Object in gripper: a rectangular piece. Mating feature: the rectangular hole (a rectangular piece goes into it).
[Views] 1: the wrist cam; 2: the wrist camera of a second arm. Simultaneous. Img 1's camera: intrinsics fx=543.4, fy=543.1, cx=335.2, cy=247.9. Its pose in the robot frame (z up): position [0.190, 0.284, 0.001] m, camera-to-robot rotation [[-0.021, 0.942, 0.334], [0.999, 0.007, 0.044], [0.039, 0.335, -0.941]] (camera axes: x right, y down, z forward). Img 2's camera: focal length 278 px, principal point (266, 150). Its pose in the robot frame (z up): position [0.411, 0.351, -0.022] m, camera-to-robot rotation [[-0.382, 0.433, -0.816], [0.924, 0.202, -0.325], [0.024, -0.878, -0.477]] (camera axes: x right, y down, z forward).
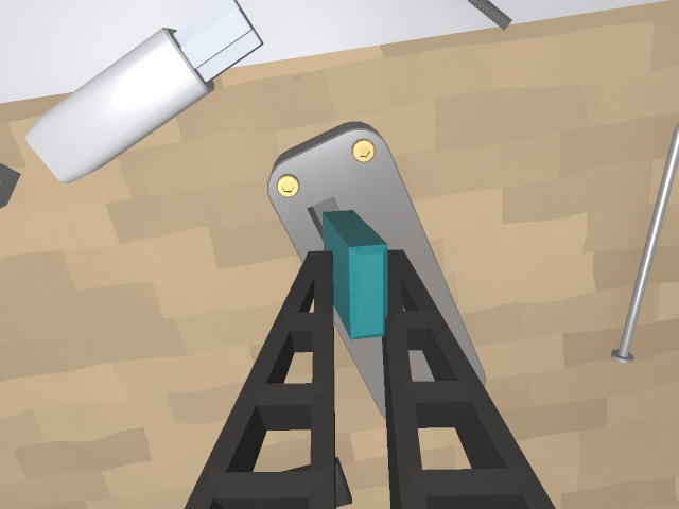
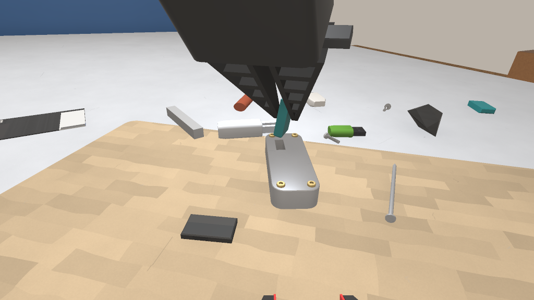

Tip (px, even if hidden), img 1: (337, 247)
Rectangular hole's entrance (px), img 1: (335, 234)
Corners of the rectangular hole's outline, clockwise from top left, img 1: (306, 208), (333, 196), (363, 258), (337, 270)
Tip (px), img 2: (280, 133)
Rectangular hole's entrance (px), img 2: (279, 144)
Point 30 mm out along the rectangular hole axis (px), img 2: (281, 107)
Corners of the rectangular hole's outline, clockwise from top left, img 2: (274, 139), (283, 139), (285, 149), (276, 149)
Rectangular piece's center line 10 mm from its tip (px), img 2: (283, 121)
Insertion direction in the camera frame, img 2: [-0.02, 0.88, 0.48]
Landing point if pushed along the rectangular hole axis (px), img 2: (279, 144)
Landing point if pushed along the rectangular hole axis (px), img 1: (335, 233)
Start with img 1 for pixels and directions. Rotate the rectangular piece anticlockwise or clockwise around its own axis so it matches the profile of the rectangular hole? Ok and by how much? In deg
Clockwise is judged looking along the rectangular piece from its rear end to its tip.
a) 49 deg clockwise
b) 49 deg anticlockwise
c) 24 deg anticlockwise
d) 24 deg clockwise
c
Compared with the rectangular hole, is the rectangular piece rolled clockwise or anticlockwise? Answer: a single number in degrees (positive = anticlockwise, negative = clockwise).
-24
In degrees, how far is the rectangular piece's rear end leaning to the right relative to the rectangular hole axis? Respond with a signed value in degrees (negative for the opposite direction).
9
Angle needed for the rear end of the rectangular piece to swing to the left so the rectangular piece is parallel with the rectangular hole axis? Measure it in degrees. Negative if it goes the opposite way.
9
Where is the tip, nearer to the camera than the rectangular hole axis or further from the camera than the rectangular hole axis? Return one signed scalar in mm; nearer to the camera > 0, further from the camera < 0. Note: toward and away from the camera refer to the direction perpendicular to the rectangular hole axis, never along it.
0
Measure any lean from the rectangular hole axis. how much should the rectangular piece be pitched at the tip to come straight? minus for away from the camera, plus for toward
+2°
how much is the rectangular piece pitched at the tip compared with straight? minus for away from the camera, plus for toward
-2°
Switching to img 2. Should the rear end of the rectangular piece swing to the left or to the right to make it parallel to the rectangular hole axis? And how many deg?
9 deg left
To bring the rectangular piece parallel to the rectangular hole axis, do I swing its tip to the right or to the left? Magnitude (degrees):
9 deg right
